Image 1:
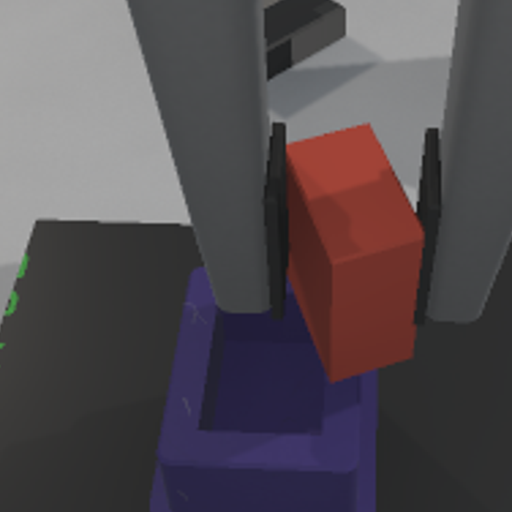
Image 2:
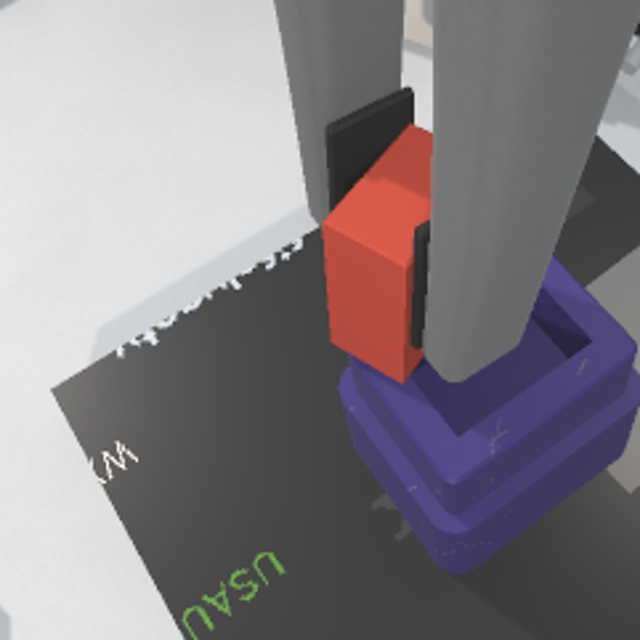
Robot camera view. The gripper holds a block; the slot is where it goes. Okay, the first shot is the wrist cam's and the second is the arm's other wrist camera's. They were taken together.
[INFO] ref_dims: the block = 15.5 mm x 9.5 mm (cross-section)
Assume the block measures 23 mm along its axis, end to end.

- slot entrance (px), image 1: (267, 358)
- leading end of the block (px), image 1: (346, 314)
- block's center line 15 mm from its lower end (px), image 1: (349, 235)
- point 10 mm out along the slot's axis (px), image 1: (263, 301)
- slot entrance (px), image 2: (490, 345)
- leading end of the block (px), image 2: (404, 314)
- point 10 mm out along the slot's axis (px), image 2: (491, 302)
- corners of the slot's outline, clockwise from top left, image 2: (388, 349), (519, 262), (593, 341), (457, 437)
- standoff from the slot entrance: 1.0 mm
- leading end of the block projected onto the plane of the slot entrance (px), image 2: (404, 318)
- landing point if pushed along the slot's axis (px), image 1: (346, 320)
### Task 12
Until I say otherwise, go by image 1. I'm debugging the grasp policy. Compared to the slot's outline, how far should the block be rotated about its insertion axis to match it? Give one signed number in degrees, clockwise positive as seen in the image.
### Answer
22.1°
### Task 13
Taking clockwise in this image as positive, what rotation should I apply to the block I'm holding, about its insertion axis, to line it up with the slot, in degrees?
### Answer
+22.1°
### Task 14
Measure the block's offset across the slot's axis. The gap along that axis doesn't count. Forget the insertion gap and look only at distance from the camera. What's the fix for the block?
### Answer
Move it toward the camera.
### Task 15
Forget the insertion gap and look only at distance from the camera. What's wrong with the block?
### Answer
Too far from the camera.
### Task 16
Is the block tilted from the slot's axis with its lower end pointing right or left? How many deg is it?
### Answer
0.2° left
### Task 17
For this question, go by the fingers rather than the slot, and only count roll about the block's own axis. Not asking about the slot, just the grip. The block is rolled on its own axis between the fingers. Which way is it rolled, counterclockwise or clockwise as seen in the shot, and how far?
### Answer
Counterclockwise, 22.1°
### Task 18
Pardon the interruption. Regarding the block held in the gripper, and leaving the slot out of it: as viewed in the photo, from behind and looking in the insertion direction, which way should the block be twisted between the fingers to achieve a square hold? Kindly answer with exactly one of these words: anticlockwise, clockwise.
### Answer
clockwise
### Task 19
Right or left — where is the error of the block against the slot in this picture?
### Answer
Right
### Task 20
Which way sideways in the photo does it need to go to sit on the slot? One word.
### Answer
left
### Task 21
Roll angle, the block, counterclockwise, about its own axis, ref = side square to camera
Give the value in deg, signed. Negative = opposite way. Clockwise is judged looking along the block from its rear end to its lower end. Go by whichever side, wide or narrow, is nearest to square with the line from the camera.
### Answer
22.0
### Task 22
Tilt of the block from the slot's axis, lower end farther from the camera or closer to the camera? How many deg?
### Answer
5.8° farther
